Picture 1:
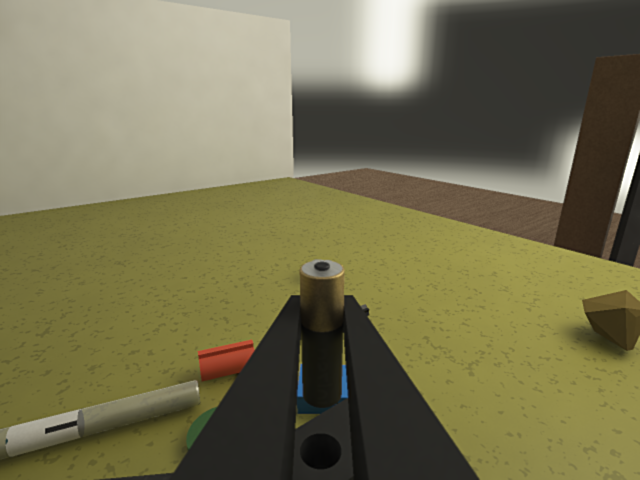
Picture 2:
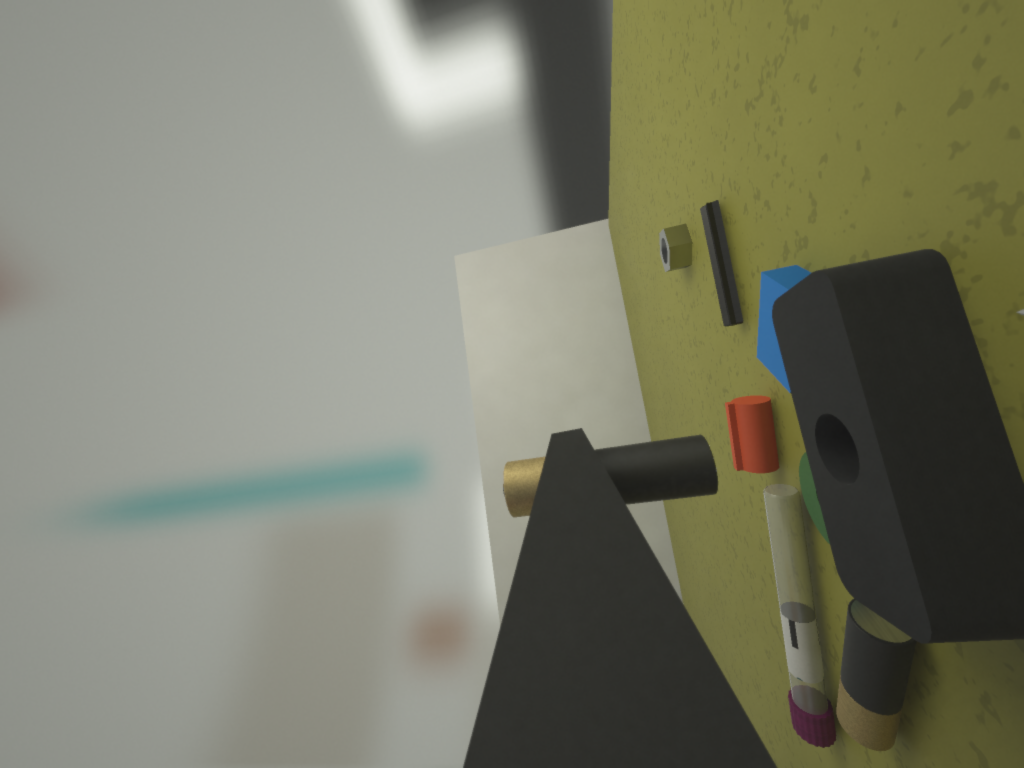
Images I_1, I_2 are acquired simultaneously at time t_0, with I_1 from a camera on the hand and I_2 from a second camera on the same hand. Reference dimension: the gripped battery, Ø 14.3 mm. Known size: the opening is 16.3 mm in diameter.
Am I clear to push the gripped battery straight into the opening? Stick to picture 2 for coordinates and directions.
Yes. It's lined up and straight, so slide it straight in.
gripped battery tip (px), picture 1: [322, 393]
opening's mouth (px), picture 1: [320, 450]
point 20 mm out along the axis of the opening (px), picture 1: [320, 410]
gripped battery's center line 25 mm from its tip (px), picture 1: [322, 335]
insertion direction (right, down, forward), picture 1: [0.00, 0.94, 0.34]
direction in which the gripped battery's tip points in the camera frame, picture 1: [0.00, 0.94, 0.34]
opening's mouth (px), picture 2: [835, 448]
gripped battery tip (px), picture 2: [708, 463]
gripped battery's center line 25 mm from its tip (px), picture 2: [604, 477]
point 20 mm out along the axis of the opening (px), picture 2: [742, 460]
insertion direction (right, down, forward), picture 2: [0.97, -0.17, -0.18]
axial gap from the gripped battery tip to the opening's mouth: 27.8 mm
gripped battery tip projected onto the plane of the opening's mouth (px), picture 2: [836, 447]
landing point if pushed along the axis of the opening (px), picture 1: [322, 451]
